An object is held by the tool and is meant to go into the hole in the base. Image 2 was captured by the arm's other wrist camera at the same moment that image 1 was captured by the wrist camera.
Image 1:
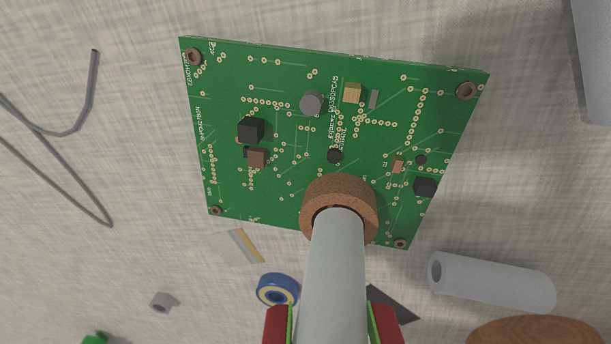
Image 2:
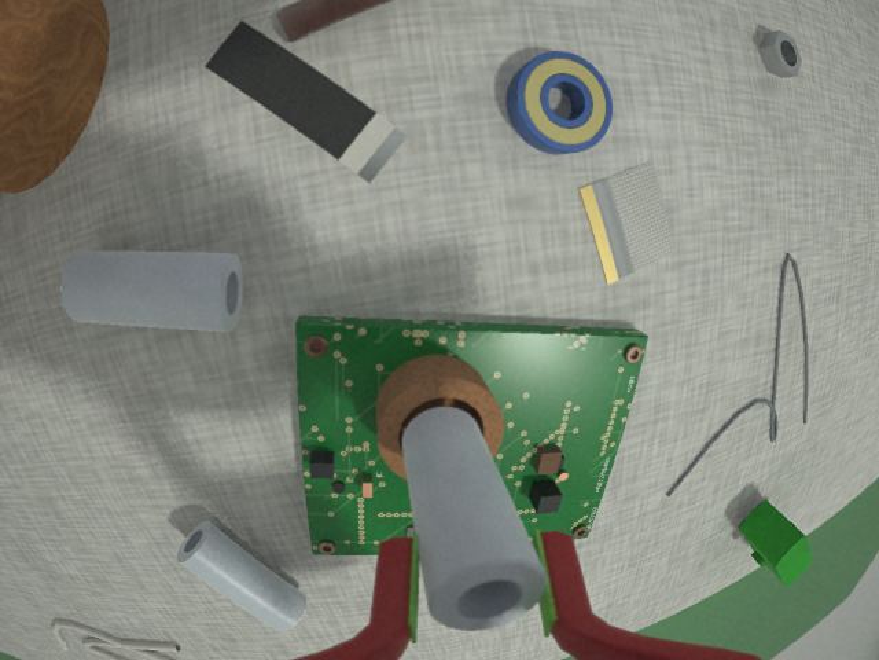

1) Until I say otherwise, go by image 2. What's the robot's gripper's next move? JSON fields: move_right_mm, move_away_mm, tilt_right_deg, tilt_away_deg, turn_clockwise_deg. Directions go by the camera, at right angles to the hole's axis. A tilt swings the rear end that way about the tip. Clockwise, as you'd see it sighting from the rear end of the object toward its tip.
{"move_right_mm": 0.5, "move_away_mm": -0.6, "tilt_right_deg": 0, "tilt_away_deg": 0, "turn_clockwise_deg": 0}
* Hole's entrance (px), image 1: (337, 224)
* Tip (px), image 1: (338, 226)
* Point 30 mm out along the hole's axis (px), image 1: (332, 294)
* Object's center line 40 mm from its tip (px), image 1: (330, 333)
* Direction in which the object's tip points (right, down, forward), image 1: [0.16, -0.54, 0.83]
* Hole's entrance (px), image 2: (442, 435)
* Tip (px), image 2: (441, 441)
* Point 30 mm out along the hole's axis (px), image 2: (467, 517)
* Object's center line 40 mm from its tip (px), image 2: (478, 563)
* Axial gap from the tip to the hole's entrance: 1.4 mm
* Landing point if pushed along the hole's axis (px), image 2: (440, 438)
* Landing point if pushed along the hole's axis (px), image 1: (338, 223)

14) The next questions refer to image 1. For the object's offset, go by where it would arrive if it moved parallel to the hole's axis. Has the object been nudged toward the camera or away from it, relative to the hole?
Toward it

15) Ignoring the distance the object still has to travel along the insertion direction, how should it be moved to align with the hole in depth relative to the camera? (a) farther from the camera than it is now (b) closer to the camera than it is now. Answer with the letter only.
a
